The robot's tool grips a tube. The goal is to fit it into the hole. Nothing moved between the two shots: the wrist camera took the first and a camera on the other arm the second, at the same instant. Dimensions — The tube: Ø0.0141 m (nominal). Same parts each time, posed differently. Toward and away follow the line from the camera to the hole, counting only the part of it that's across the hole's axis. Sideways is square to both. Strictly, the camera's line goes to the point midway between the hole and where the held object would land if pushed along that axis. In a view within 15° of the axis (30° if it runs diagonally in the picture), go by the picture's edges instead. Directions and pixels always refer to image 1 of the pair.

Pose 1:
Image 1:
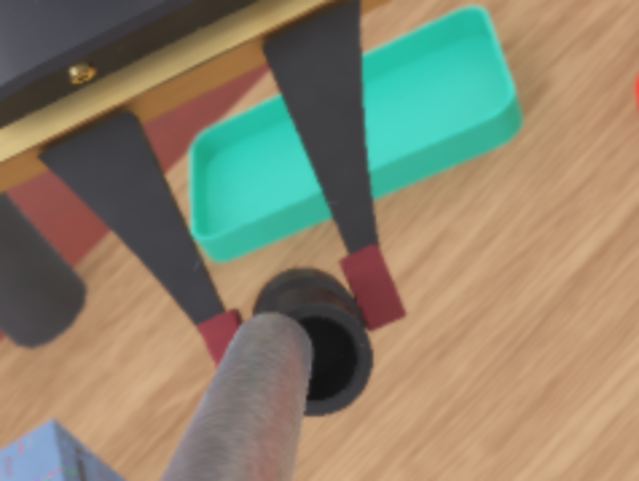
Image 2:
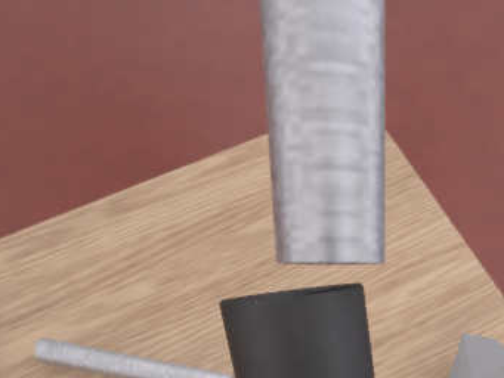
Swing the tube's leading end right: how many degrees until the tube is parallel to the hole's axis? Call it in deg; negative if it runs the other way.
-5
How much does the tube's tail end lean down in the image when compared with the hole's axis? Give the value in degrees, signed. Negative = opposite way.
4
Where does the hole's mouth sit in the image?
(315, 361)
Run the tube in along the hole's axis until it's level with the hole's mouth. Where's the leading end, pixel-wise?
(271, 350)

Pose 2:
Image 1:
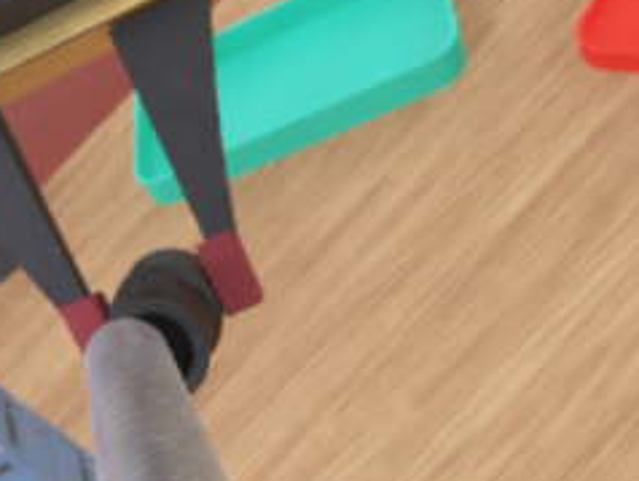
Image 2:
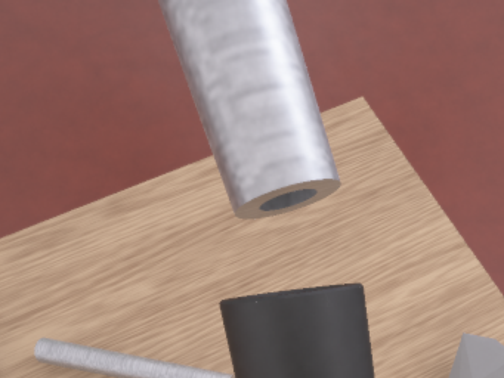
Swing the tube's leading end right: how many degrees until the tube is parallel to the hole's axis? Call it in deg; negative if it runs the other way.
9
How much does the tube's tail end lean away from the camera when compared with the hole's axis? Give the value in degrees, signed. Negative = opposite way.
-5
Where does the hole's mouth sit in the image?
(153, 355)
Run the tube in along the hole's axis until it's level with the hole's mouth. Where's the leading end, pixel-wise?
(135, 343)
